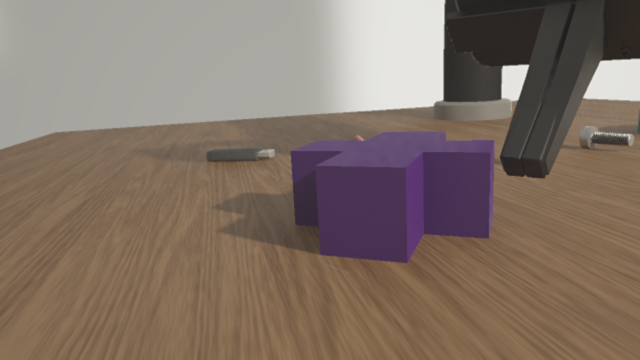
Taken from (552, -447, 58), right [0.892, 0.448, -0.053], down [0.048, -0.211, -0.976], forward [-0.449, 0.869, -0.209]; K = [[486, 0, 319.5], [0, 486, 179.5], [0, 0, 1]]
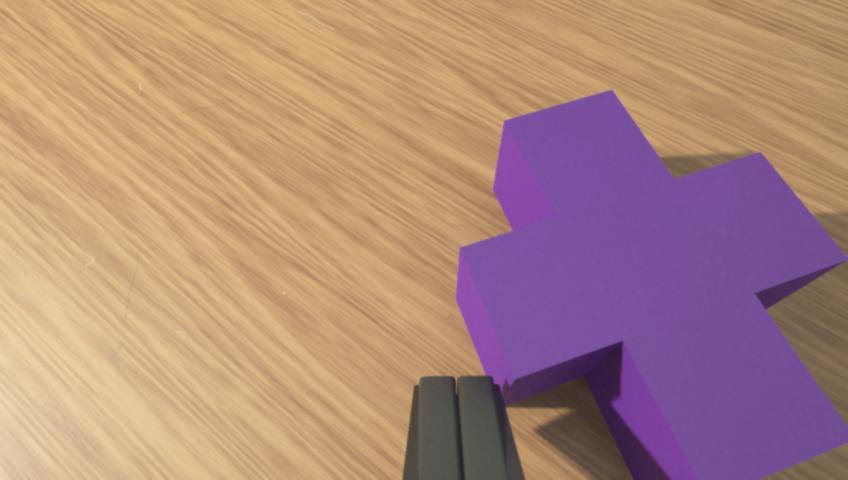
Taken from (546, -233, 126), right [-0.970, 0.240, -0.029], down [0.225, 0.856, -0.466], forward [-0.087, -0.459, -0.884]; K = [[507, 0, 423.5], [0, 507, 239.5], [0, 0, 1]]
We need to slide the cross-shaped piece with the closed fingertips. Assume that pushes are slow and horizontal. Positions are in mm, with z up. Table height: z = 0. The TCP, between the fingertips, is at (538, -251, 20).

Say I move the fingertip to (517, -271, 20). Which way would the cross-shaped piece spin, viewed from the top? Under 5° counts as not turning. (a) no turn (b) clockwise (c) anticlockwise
b

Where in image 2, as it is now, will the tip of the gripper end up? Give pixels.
(521, 284)

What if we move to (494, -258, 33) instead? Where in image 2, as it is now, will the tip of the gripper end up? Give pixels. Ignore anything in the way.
(665, 289)
